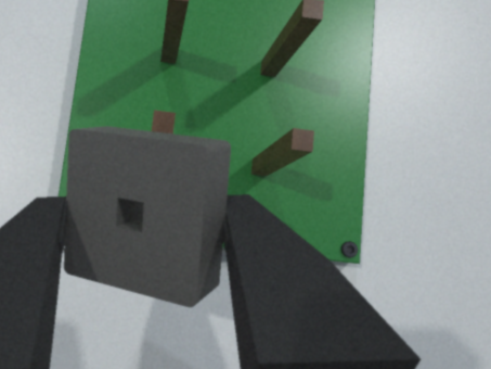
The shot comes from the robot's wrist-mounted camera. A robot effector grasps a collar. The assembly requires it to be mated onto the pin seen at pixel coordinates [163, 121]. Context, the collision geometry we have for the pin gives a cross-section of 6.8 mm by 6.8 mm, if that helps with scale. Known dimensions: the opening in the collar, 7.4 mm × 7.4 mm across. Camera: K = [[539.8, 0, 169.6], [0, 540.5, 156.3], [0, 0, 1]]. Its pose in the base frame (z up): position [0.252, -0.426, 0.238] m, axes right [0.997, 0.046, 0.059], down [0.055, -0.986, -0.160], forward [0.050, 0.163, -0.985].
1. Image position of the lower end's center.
(158, 204)
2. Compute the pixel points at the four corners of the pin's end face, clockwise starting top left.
(154, 109), (175, 112), (173, 133), (151, 131)
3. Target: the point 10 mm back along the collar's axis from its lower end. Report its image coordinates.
(139, 211)
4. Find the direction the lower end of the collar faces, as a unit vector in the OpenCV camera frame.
[0.45, -0.10, 0.89]
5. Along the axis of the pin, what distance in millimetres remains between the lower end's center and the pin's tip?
Can't tell exactly when looking along the axis: about 8 to 26 mm. A look from the side would help.
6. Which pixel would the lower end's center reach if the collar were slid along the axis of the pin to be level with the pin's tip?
(156, 208)
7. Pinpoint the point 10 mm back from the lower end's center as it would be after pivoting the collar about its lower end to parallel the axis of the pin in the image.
(160, 201)
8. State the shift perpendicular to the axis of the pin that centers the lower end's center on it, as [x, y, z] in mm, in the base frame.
[0.9, 27.1, 0.0]
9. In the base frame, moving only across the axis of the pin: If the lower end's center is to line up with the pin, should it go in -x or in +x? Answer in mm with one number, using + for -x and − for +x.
-1
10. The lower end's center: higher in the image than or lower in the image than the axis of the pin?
lower
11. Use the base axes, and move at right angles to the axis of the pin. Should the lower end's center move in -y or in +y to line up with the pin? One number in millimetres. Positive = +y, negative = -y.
27
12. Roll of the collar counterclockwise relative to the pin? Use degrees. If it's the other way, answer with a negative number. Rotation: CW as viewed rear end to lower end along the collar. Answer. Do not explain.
-1
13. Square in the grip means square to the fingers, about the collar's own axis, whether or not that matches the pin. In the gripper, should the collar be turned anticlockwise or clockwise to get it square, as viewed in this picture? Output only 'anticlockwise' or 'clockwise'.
anticlockwise
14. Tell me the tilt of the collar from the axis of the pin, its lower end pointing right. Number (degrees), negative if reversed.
30
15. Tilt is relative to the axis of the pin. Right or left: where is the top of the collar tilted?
left
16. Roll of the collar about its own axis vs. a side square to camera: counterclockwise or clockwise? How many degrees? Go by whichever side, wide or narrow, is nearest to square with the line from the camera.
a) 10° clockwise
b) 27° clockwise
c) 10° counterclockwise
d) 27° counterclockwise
b
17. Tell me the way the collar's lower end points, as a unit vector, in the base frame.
[0.49, 0.26, -0.83]
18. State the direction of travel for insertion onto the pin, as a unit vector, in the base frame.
[0.00, 0.00, -1.00]
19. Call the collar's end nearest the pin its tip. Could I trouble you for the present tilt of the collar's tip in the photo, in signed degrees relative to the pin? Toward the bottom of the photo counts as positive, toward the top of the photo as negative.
-14°
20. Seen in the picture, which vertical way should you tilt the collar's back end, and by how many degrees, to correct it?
Up, 14°
